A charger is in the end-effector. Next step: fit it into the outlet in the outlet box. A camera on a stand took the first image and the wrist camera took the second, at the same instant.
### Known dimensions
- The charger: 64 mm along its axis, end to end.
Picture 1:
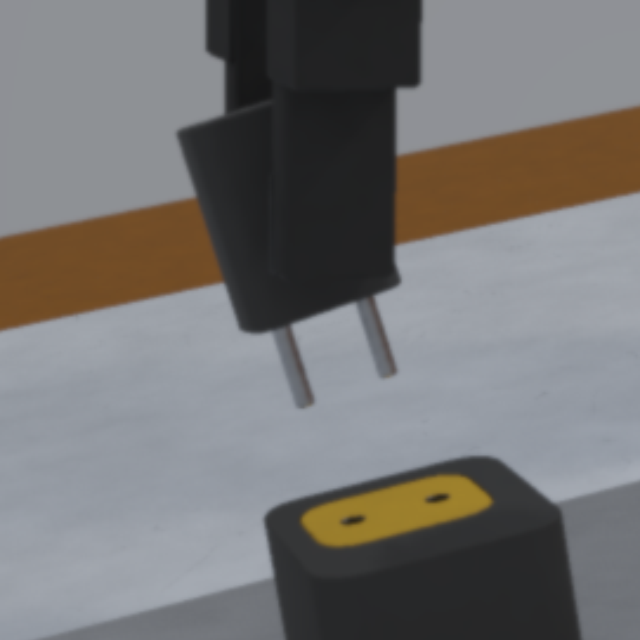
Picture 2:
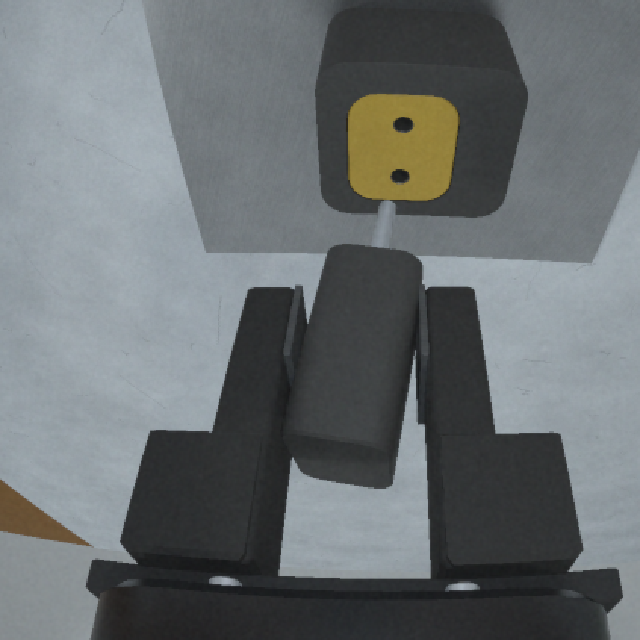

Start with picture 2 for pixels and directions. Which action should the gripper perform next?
Tilt the charger's back end 9° right and 6° closer to the camera, pivoting on its tip. Roll it 2° clockwise, as seen from its back end. Shift the charger 3.6 mm right and 4.9 mm closer to the camera. Then slide it straight in.

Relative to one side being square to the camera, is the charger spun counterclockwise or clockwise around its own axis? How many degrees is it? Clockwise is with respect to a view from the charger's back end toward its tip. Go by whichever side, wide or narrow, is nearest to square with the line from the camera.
Counterclockwise, 8°
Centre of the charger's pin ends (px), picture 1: (347, 391)
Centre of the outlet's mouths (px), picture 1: (395, 509)
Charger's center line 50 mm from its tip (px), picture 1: (276, 167)
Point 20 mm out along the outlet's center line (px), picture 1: (380, 420)
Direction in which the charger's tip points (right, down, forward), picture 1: [0.29, 0.95, 0.10]
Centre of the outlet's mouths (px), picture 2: (401, 151)
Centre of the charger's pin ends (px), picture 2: (389, 229)
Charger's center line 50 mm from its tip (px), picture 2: (352, 406)
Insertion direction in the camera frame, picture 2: [0.00, -0.83, 0.56]
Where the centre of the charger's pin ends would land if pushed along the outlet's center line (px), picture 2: (389, 165)
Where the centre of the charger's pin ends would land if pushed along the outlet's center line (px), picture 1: (368, 510)
